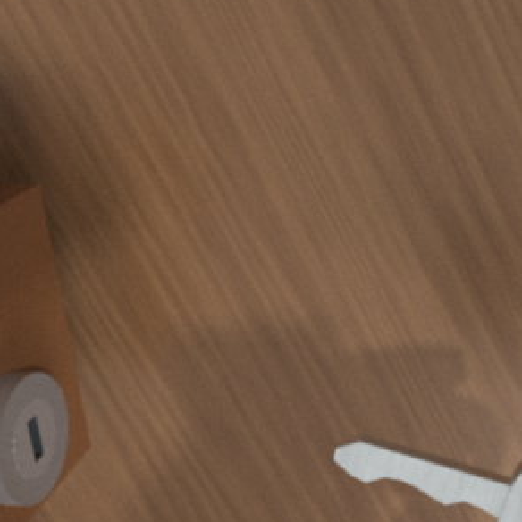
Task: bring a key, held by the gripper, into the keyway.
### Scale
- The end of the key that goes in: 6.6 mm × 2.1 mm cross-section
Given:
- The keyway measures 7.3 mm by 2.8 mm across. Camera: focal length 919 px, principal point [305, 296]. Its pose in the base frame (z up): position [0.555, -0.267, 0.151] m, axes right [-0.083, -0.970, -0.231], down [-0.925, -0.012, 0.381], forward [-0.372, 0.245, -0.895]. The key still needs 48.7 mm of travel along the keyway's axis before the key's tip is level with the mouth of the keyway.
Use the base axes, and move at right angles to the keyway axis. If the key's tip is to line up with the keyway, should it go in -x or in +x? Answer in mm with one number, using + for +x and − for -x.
-0.9
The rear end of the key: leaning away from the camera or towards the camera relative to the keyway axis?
away
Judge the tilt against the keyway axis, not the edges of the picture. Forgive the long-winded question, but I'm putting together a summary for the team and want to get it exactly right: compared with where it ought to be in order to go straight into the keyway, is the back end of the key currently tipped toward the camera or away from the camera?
Away
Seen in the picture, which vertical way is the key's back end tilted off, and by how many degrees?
Down, 13°
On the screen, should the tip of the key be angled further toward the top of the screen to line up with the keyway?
No
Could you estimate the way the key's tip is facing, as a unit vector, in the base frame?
[0.28, 0.96, 0.01]
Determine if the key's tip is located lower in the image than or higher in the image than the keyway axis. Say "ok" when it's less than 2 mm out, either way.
ok
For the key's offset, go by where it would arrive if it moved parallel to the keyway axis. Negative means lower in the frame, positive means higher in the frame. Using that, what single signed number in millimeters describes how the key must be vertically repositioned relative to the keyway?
-0.7 mm
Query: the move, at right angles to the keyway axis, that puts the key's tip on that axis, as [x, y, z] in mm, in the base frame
[-0.9, 0.0, -0.1]
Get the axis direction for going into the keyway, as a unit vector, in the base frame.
[0.00, 1.00, 0.00]
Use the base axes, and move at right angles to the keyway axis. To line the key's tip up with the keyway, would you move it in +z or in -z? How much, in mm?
-z, 0.1 mm
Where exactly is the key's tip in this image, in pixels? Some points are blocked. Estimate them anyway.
[336, 450]
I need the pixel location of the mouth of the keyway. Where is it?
[35, 438]
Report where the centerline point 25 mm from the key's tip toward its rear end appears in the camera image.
[506, 500]
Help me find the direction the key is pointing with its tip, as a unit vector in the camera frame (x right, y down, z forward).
[-0.96, -0.26, 0.12]
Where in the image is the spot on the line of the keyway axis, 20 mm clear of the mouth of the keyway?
[153, 445]
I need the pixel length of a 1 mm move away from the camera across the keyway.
3.3
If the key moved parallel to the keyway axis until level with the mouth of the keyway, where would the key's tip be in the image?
[34, 433]
